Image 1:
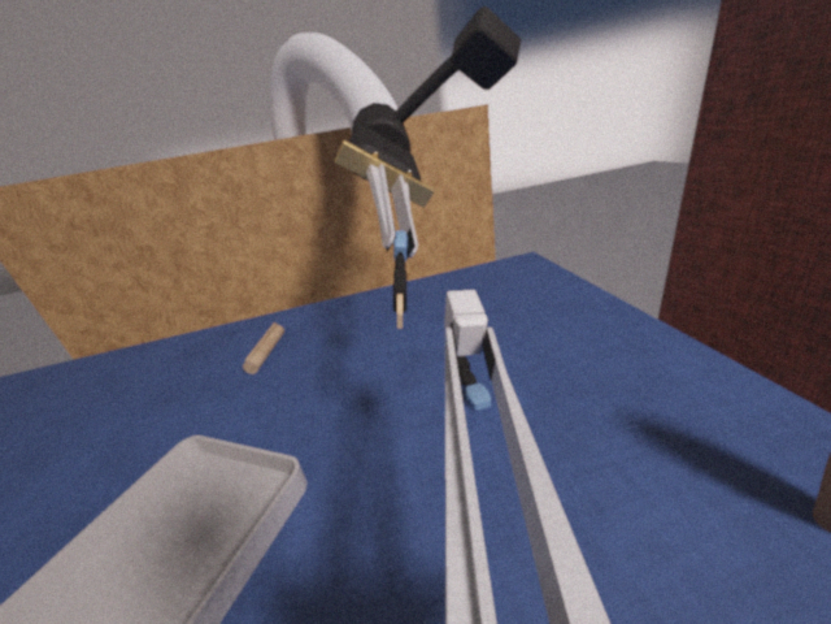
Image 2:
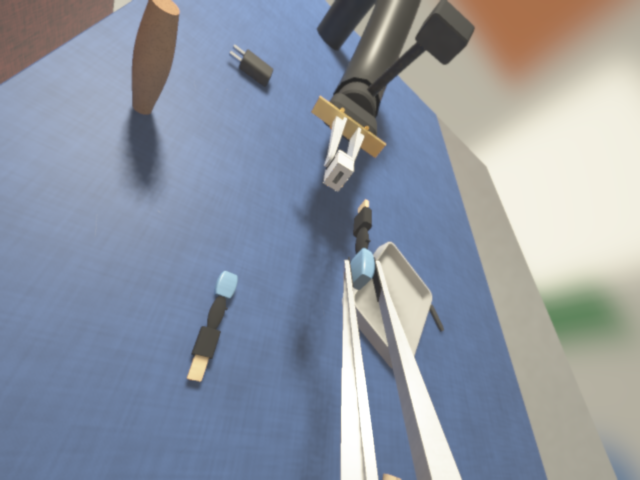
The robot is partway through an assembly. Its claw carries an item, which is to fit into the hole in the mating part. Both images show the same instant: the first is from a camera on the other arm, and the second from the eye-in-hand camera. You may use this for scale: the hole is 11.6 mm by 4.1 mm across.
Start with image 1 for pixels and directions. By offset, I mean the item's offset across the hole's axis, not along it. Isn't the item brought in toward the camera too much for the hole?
No
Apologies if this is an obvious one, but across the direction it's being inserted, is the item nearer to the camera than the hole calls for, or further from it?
further
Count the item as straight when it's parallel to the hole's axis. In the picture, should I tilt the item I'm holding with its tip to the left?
No
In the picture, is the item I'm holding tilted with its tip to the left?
Yes
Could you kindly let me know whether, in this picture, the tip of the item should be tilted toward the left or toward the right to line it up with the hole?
The tip should be tilted toward the right.
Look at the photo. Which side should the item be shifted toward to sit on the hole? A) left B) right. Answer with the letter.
B
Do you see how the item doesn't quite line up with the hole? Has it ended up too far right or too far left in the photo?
It's ended up too far left.
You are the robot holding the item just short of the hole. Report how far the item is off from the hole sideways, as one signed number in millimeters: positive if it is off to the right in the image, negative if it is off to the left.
-31 mm
